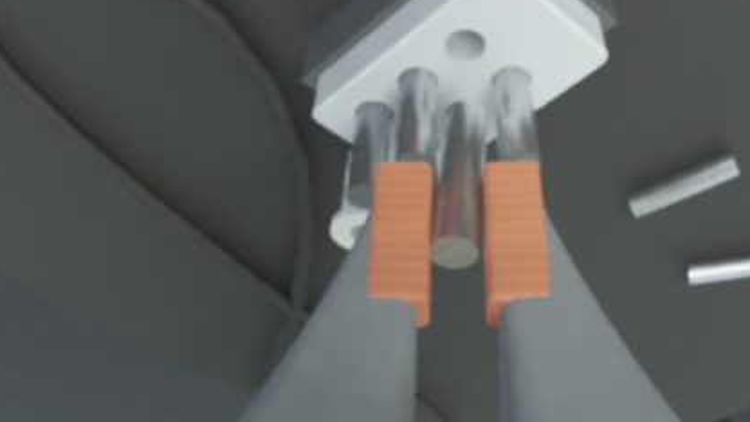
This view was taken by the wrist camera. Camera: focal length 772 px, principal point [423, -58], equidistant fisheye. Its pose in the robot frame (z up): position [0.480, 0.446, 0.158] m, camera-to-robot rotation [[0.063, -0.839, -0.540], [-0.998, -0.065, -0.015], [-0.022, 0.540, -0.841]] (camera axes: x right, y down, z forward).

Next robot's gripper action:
Tilt the gripped piece's back end 5 degrees right and 6 degrees farther from the camera, pivoting on its tip. Shift the gripped piece 3.9 mm closer to the camera. Then guide it straight in.

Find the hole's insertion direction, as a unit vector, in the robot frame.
[0.00, 0.00, -1.00]

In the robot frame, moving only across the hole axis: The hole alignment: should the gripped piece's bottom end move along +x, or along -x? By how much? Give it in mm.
+x, 3.8 mm

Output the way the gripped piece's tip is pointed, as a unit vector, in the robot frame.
[-0.09, -0.09, -0.99]

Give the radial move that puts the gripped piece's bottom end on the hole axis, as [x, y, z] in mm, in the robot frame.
[3.8, 0.4, 0.0]

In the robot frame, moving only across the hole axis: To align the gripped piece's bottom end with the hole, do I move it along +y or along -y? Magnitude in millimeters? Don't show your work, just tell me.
+y, 0.4 mm

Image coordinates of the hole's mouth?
[465, 45]

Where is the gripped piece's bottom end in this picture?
[467, 116]

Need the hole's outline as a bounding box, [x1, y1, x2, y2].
[444, 29, 486, 61]

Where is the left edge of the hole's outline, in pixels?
[444, 46]

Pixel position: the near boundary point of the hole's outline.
[464, 29]

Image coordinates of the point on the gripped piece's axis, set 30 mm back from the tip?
[453, 250]

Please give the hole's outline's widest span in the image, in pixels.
42 px

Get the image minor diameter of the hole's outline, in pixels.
32 px

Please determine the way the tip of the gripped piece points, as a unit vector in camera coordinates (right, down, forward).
[0.11, -0.45, 0.88]

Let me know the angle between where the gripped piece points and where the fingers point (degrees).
7 degrees

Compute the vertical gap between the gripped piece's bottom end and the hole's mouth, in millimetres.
14.3 mm

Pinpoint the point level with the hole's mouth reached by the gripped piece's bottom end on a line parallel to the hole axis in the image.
[465, 61]
